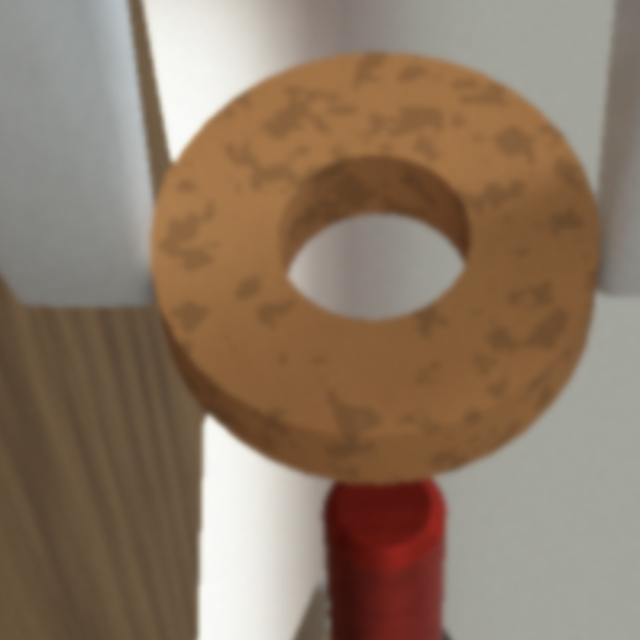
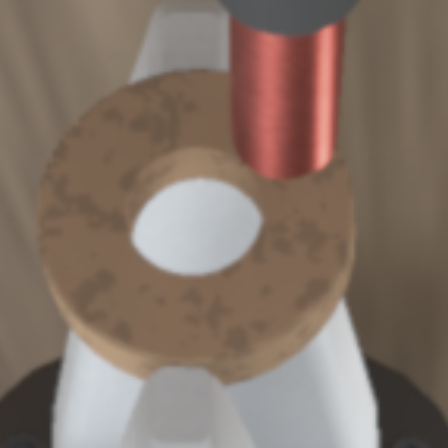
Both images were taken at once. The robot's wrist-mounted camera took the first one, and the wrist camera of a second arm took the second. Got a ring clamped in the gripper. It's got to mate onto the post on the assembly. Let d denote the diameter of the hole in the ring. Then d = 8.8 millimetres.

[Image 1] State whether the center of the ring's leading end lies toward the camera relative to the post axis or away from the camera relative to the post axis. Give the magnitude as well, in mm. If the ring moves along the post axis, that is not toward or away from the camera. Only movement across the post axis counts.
5.6 mm away
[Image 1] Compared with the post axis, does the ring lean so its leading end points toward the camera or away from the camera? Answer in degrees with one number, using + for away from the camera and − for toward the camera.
+2.4
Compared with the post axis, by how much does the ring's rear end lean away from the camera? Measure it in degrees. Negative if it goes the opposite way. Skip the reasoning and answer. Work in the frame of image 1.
-2.4
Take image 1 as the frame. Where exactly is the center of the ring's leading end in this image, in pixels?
(377, 292)
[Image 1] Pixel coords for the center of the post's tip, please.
(384, 505)
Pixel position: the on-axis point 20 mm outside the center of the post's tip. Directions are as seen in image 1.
(381, 286)
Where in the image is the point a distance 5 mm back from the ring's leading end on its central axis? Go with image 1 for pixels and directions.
(374, 235)
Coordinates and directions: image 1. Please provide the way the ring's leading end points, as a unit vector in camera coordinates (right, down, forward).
[0.04, 0.45, 0.89]
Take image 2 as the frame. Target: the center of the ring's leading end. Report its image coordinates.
(194, 210)
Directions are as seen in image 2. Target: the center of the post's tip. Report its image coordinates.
(284, 137)
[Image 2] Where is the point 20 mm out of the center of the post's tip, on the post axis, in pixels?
(280, 268)
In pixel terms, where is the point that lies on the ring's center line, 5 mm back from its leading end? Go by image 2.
(199, 240)
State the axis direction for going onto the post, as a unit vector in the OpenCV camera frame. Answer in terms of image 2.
[-0.01, -0.47, -0.88]
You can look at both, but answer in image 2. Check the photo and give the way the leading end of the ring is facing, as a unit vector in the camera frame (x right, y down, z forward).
[-0.05, -0.45, -0.89]
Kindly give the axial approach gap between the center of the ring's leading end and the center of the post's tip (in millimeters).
11.0
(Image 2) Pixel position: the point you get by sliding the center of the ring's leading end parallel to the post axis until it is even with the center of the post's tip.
(189, 133)
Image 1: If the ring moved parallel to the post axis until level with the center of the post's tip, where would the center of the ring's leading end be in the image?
(379, 409)
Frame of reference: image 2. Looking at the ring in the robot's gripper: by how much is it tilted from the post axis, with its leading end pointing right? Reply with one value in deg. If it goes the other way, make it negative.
-2.4
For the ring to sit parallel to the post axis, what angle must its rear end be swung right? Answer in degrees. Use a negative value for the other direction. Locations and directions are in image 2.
-2.4
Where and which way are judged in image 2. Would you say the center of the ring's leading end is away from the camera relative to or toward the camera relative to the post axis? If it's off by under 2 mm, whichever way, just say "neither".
neither
